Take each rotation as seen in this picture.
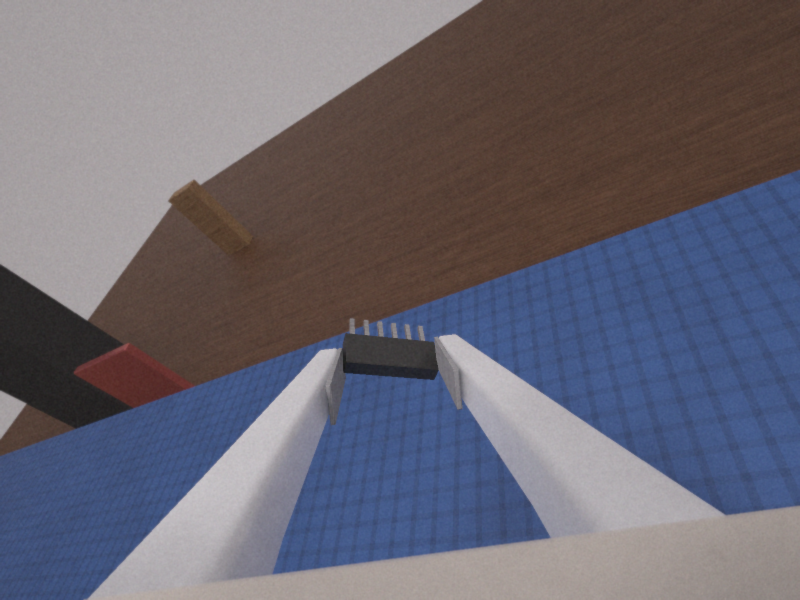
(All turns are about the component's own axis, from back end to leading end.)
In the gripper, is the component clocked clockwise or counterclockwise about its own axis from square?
Clockwise
